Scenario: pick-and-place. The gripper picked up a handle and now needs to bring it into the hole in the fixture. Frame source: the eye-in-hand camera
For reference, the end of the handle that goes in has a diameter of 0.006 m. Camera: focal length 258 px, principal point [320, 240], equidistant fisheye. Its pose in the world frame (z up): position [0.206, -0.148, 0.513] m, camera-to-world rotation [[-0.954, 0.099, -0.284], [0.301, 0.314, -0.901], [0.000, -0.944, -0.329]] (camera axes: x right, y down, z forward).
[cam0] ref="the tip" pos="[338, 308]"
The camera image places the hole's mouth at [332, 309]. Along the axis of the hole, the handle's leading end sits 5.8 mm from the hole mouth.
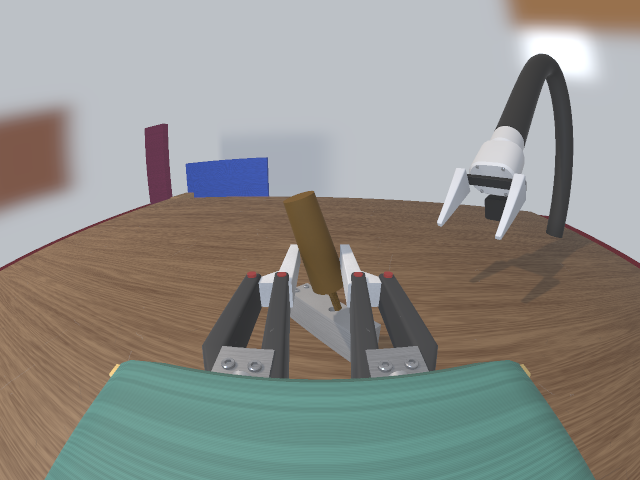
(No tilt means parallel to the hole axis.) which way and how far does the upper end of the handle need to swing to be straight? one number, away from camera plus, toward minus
+4°
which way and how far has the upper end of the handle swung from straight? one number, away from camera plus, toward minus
-4°
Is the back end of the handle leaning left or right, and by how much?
Left, 17°
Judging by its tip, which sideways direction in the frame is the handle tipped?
Right
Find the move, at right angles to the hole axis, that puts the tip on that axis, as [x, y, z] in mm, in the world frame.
[1.2, -8.4, 0.0]
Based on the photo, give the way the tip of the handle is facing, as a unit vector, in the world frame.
[-0.30, 0.05, -0.95]
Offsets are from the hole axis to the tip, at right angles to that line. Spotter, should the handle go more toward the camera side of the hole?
No
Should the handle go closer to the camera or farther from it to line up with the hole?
Farther
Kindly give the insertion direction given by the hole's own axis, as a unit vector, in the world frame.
[0.00, 0.00, -1.00]
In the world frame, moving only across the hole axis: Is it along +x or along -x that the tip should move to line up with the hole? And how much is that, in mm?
+x, 1.2 mm
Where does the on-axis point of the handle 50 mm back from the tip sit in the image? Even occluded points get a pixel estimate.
[317, 250]
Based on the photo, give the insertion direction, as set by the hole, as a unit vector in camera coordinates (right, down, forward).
[0.00, 0.94, 0.33]
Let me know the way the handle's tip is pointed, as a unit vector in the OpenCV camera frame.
[0.30, 0.88, 0.36]
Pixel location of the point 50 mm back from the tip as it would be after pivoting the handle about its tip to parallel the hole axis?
[340, 245]
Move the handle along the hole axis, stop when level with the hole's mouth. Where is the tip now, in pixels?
[337, 315]
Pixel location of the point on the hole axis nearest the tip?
[332, 303]
